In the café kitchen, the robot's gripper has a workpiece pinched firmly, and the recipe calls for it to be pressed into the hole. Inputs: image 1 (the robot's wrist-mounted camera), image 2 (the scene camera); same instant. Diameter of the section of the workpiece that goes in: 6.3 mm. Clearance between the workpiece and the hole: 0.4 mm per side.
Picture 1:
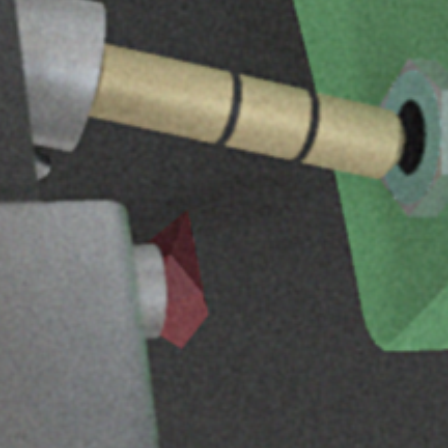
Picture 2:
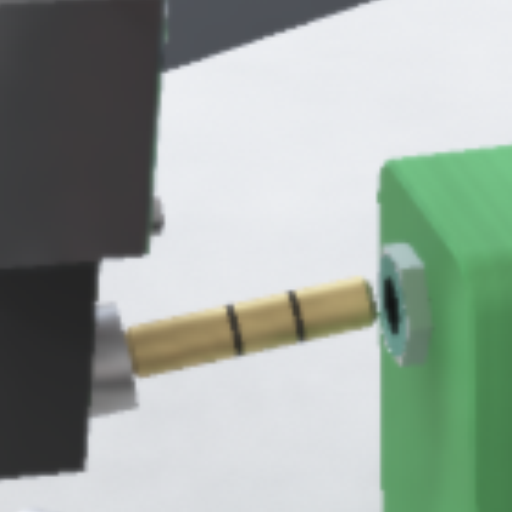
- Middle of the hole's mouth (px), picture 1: (409, 137)
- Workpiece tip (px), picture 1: (391, 146)
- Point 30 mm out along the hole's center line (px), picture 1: (102, 127)
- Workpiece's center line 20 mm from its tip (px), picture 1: (193, 101)
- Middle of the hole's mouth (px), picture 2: (391, 306)
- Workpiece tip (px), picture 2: (373, 299)
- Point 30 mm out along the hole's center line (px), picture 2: (145, 336)
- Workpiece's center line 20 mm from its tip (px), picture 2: (209, 336)
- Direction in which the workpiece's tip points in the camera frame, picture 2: [0.97, -0.21, 0.13]
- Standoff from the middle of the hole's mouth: 2.2 mm
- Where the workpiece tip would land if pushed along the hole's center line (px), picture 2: (391, 297)
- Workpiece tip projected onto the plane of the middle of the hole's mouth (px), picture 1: (412, 146)

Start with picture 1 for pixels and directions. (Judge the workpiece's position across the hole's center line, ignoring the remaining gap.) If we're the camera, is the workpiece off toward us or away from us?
toward us

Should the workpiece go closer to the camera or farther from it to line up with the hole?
Farther
